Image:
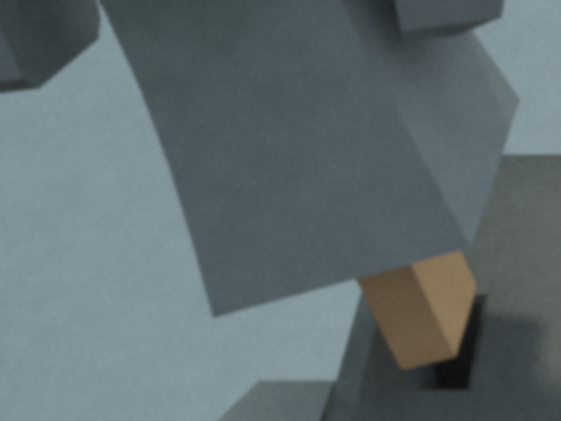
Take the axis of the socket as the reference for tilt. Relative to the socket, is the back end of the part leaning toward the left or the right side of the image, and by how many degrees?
Toward the left side, 15 degrees

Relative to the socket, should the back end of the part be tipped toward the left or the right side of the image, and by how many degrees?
Toward the right side, 15 degrees

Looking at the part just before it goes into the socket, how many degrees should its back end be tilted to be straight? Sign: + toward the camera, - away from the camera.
+11°
